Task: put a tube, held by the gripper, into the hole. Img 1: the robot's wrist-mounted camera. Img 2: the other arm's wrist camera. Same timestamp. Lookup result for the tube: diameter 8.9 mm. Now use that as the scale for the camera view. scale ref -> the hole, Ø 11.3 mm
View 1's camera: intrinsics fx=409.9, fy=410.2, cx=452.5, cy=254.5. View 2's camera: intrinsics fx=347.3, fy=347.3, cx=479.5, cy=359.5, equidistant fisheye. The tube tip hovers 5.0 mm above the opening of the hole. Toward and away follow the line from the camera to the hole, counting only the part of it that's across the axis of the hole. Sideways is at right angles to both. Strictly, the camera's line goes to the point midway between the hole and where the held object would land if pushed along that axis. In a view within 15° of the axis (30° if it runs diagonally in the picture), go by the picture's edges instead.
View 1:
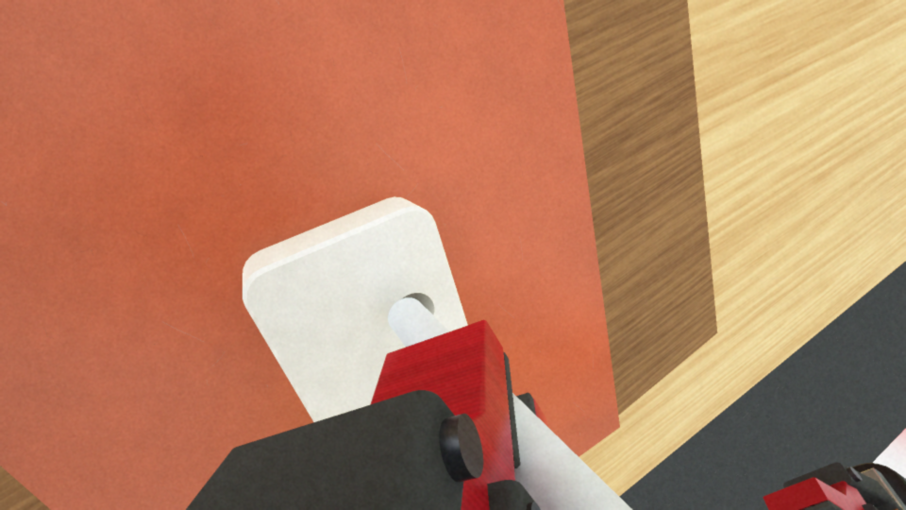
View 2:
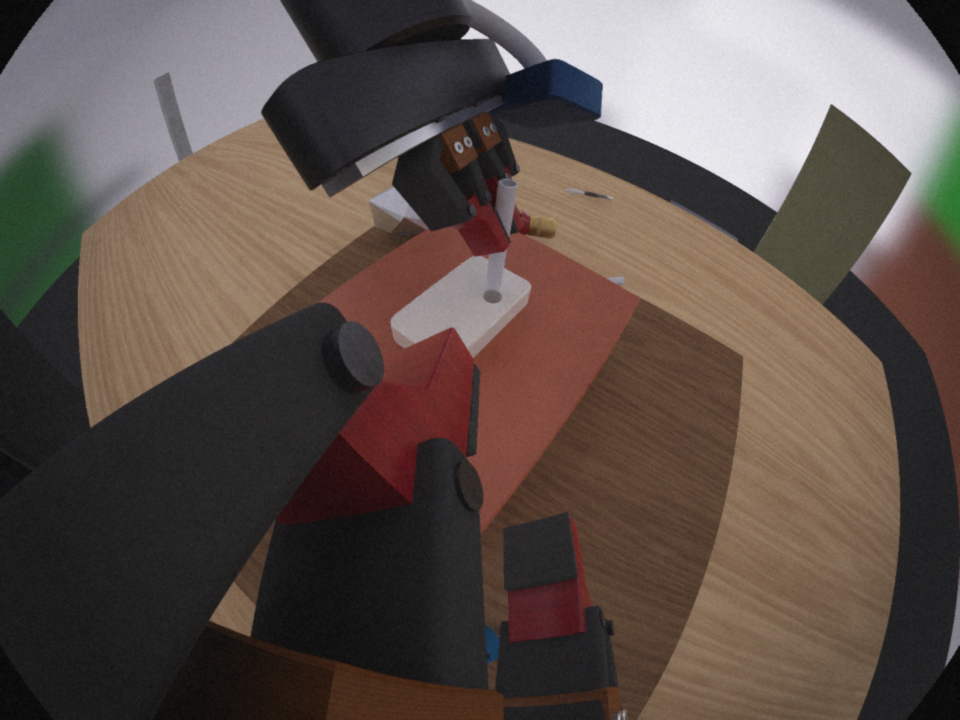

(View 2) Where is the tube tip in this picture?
(492,284)
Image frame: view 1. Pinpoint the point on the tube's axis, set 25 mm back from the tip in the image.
(453,369)
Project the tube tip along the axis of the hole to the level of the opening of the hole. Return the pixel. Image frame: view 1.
(399,307)
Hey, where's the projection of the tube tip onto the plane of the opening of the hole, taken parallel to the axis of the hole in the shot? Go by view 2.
(492,290)
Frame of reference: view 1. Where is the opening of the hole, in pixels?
(414,313)
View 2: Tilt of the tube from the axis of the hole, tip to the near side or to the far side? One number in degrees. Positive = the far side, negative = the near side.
0
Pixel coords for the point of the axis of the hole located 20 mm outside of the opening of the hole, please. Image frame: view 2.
(495,269)
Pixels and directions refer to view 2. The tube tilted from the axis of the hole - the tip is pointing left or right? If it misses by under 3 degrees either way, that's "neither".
neither
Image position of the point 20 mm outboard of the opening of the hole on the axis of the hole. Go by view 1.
(447,352)
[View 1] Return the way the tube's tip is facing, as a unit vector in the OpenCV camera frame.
[-0.45, -0.28, 0.85]
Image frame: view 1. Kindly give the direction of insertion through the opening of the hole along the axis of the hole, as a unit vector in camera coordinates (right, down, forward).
[-0.43, -0.29, 0.85]
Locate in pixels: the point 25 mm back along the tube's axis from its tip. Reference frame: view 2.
(498,250)
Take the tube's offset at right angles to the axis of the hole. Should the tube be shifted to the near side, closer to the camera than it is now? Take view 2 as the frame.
Yes
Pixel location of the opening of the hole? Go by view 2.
(492,296)
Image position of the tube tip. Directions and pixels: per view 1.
(406,315)
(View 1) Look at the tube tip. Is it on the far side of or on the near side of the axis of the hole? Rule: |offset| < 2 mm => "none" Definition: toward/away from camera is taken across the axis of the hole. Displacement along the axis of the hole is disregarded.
near side
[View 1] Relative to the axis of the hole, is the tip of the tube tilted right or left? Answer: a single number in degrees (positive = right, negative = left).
-1
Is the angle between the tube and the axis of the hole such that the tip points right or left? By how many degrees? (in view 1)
1 degree left
